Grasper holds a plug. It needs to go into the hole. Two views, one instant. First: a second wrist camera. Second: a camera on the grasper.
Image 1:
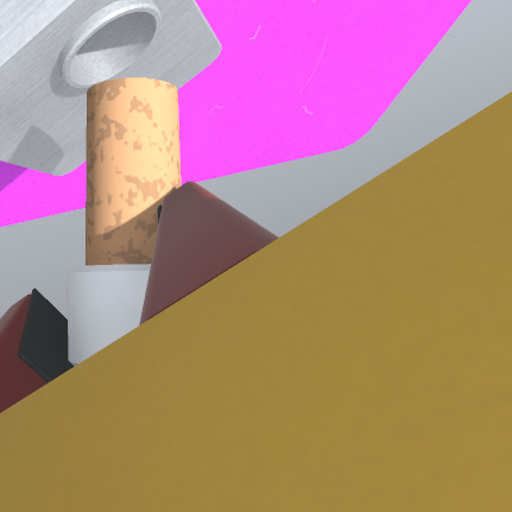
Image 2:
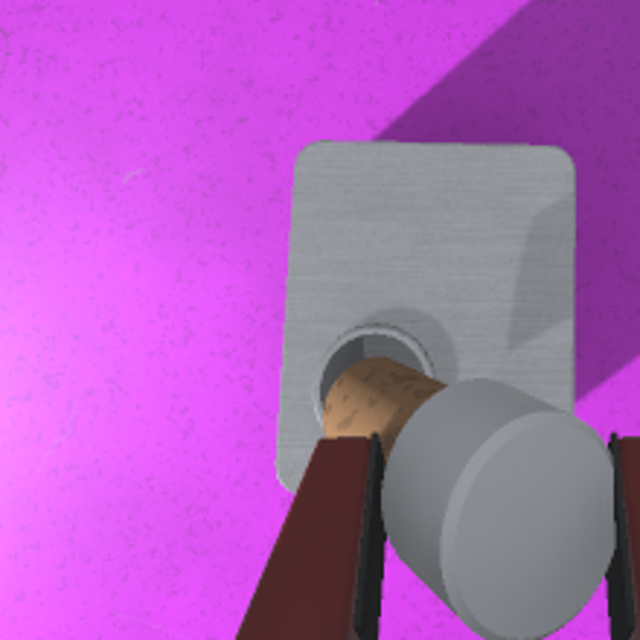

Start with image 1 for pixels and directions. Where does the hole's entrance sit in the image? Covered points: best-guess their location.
(113, 50)

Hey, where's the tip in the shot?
(132, 93)

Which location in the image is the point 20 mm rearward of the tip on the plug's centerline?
(133, 216)

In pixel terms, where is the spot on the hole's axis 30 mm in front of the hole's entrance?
(208, 201)

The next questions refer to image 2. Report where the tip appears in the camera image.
(371, 409)

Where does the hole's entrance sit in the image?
(373, 390)

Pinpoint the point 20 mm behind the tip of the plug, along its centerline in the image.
(433, 453)

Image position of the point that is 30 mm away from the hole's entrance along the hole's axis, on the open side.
(338, 445)

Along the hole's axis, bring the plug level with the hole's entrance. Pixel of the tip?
(379, 396)

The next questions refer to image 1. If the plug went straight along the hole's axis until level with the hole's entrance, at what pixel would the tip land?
(106, 52)

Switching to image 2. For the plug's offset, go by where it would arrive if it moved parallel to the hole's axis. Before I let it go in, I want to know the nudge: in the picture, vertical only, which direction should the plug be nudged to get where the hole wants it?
Up

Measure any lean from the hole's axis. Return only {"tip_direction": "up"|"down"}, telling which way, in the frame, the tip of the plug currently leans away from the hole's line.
{"tip_direction": "up"}

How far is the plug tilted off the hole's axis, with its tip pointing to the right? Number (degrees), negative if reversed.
-31

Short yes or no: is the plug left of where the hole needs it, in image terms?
No

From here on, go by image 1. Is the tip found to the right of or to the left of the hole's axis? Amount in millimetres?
1 mm left
